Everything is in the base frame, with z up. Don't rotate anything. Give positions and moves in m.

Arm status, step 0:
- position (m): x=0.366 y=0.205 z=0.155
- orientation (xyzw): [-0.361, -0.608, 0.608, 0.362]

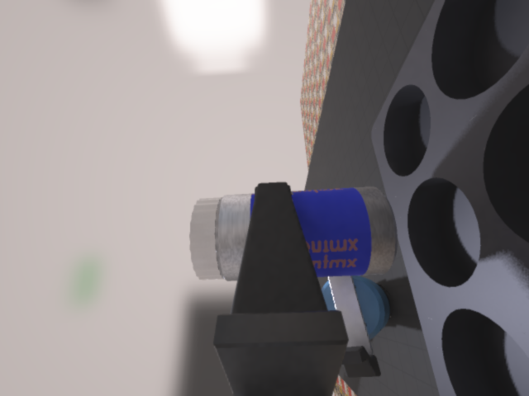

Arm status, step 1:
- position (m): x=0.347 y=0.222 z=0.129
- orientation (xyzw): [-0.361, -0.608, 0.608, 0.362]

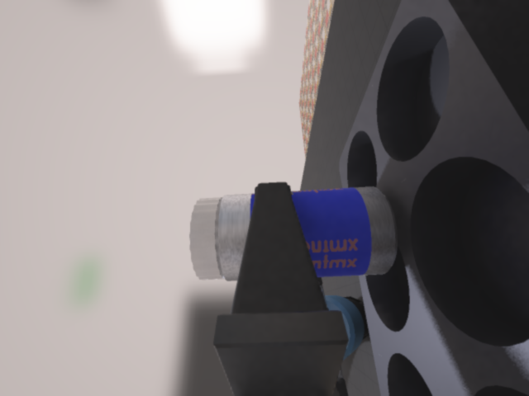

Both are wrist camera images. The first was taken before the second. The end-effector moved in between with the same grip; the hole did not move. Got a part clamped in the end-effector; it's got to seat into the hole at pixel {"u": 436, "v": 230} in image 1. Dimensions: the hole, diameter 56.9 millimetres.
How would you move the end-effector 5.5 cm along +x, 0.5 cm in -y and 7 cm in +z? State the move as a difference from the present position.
x=0.055 y=-0.005 z=0.070
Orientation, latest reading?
[-0.361, -0.608, 0.608, 0.362]
